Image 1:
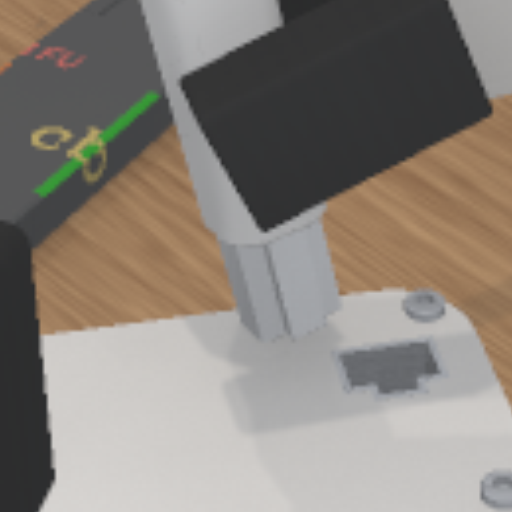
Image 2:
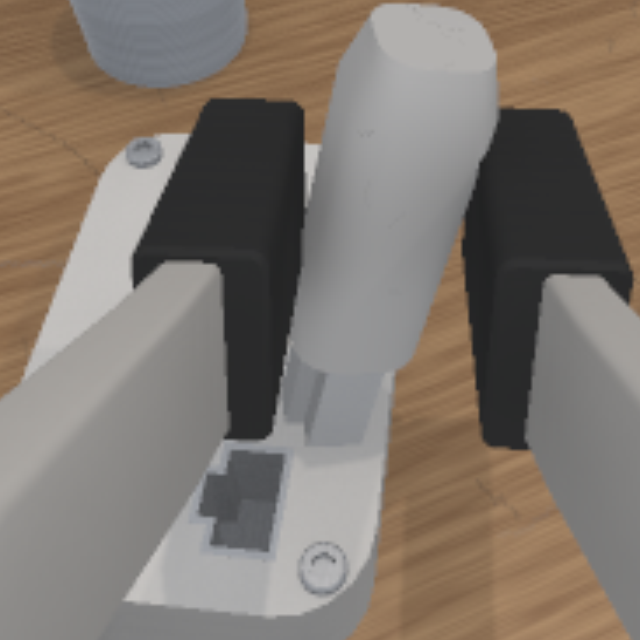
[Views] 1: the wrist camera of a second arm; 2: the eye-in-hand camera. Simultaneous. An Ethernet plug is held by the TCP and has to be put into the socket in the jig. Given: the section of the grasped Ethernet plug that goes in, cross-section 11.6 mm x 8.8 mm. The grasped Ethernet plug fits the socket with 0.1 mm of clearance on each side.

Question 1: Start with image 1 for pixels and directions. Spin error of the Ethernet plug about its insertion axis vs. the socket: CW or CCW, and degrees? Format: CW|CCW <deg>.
CCW 15.6
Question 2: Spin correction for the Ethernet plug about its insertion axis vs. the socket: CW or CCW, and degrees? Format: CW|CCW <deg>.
CW 15.6
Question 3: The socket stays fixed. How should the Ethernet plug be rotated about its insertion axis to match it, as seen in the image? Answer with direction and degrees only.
clockwise 15.6 degrees
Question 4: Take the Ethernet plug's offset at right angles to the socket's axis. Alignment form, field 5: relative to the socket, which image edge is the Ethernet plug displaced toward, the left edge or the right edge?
Left edge
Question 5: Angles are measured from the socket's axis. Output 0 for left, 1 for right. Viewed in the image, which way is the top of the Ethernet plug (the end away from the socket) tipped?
0
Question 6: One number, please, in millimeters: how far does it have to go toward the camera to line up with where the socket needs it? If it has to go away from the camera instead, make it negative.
+5.3 mm
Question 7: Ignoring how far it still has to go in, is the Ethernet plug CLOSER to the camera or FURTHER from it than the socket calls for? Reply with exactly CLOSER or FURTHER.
FURTHER
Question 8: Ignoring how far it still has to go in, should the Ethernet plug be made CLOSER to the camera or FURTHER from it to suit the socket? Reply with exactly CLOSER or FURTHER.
CLOSER
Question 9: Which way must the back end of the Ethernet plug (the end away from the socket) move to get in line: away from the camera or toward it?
Toward it
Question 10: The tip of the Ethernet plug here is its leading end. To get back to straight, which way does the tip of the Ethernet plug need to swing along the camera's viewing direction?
Away from the camera
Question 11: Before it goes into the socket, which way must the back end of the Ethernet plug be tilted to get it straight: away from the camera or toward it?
The back end must be tilted 7.8° toward the camera.
